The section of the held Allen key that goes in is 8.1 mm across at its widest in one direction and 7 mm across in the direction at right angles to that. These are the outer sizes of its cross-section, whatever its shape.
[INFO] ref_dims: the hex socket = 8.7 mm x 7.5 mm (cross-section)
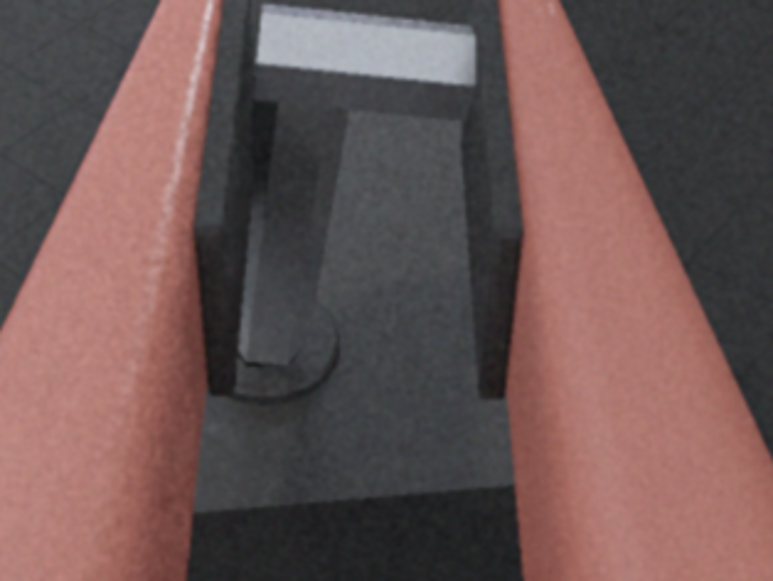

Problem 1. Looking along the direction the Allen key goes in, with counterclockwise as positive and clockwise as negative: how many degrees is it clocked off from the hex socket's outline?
-7°
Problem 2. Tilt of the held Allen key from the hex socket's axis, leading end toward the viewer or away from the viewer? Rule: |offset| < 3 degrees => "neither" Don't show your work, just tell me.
Away
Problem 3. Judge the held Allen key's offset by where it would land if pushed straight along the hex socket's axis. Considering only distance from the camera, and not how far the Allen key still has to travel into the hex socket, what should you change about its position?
Move it farther from the camera
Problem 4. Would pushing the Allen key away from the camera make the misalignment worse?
No
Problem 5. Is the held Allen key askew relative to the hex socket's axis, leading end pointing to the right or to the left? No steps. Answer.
Left
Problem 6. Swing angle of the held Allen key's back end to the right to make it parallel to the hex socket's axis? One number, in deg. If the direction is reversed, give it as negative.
-7
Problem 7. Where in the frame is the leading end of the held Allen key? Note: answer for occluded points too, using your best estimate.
[267, 336]
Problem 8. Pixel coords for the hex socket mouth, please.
[267, 337]
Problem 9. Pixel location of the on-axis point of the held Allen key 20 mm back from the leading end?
[287, 202]
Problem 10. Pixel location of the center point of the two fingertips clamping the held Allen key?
[359, 64]
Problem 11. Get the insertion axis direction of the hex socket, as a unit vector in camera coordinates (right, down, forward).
[0.00, 0.76, 0.65]
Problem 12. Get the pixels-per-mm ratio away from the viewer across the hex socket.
7.4
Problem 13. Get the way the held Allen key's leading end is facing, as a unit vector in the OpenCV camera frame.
[-0.12, 0.70, 0.71]
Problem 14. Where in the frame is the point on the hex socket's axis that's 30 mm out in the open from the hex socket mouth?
[255, 107]
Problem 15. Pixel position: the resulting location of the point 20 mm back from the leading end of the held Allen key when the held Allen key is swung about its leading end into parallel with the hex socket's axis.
[260, 186]
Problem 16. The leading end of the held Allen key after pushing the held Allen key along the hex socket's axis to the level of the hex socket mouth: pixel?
[269, 357]
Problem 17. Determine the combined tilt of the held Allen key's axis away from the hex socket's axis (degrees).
9 degrees
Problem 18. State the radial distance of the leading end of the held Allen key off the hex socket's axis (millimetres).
3 mm
